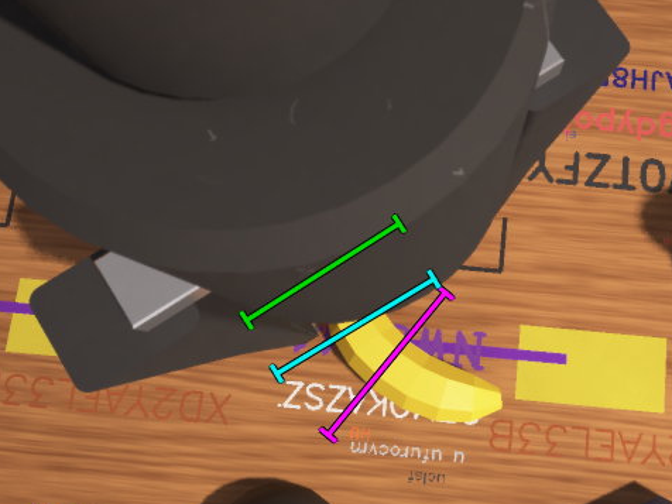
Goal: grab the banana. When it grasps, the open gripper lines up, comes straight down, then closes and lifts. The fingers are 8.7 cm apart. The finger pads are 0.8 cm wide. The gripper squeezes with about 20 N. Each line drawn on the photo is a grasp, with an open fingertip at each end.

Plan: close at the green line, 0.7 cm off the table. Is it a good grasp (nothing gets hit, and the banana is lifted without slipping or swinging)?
No
